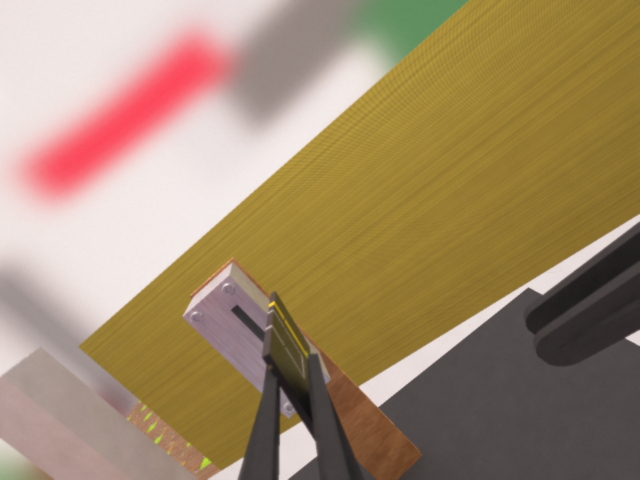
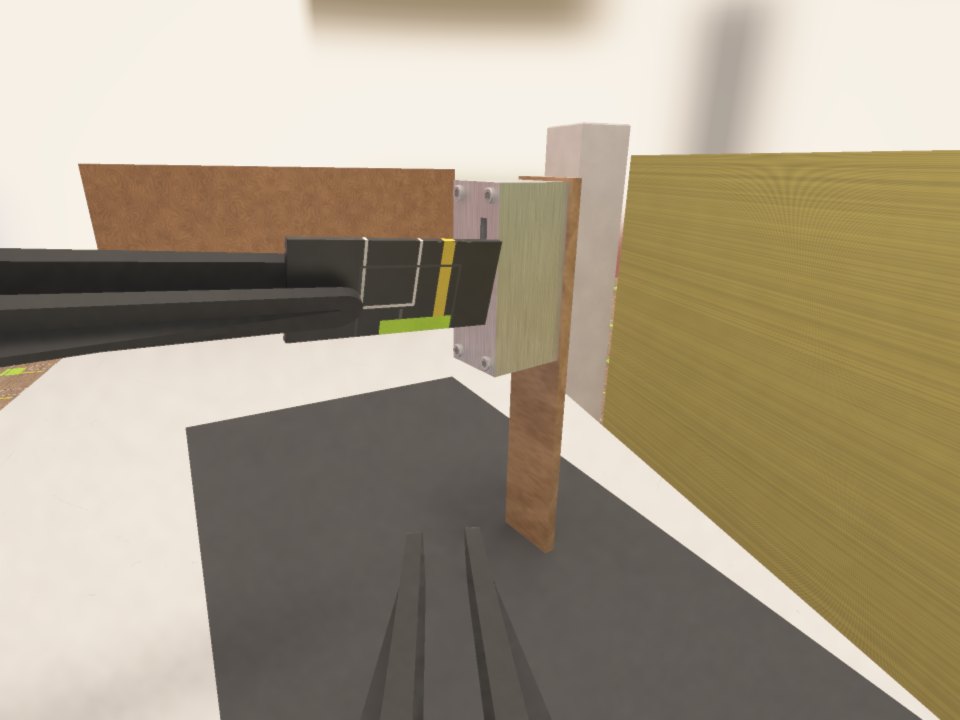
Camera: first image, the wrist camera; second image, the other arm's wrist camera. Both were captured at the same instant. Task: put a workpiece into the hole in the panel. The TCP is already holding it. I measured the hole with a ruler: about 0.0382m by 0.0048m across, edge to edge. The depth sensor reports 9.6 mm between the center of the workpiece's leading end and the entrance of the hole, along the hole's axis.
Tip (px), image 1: (290, 320)
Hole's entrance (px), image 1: (257, 331)
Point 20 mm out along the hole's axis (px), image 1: (258, 345)
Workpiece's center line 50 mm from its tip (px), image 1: (292, 358)
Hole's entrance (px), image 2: (482, 262)
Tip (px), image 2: (492, 283)
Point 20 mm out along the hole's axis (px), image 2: (445, 266)
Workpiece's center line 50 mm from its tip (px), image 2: (379, 288)
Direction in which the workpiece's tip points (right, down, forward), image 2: [0.82, -0.12, 0.56]
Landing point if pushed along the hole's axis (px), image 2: (509, 280)
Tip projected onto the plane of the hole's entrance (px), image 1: (288, 314)
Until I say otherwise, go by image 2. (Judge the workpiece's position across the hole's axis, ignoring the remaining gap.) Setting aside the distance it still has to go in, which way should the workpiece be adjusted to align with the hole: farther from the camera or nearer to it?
Farther
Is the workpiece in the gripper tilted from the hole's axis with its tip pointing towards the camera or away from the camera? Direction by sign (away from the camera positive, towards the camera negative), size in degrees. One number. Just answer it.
-2.0
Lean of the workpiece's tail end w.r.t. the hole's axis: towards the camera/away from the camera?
Away
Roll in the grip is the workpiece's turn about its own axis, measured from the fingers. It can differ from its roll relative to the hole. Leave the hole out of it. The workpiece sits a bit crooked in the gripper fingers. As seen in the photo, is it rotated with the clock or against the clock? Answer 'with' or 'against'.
against
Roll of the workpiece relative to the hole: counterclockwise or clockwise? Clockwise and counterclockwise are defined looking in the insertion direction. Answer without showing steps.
Clockwise
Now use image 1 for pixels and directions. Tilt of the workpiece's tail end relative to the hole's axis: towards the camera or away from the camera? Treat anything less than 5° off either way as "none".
none
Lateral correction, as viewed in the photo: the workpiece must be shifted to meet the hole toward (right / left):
Left
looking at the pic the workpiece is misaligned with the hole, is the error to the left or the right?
to the right
